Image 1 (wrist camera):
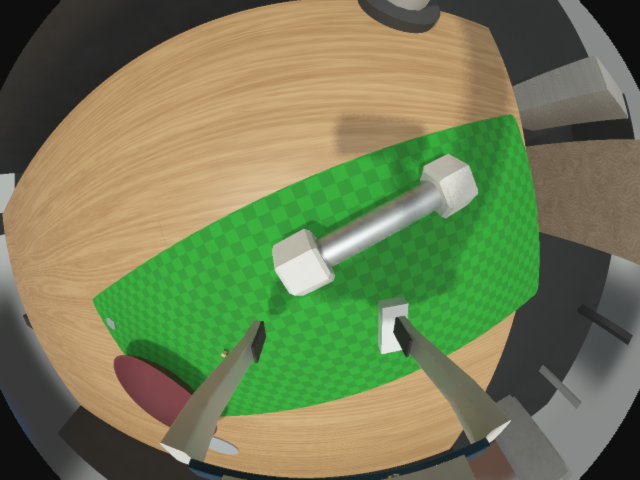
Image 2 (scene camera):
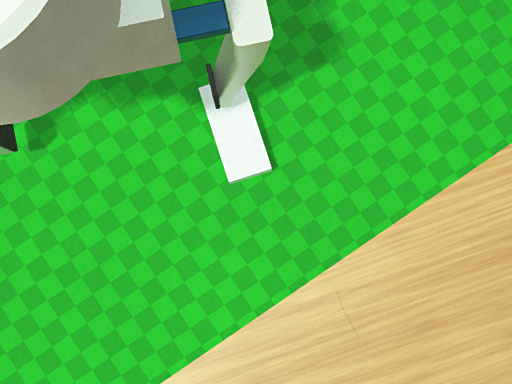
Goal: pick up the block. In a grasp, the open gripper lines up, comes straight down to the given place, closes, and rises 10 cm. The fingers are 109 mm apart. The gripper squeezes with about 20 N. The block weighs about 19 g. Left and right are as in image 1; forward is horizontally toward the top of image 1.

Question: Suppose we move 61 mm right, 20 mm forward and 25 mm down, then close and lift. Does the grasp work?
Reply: No

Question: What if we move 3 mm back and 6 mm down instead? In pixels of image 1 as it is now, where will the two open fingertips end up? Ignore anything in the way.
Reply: (266, 328) and (391, 324)
